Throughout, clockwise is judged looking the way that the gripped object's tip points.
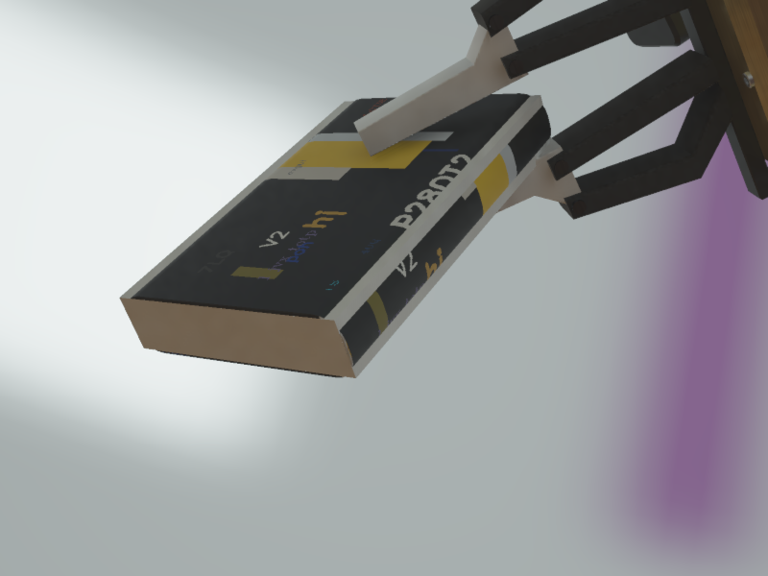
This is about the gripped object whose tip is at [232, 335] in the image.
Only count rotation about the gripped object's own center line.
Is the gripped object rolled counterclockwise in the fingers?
Yes
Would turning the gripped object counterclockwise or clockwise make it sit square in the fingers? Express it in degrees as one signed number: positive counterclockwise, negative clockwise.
-11.7
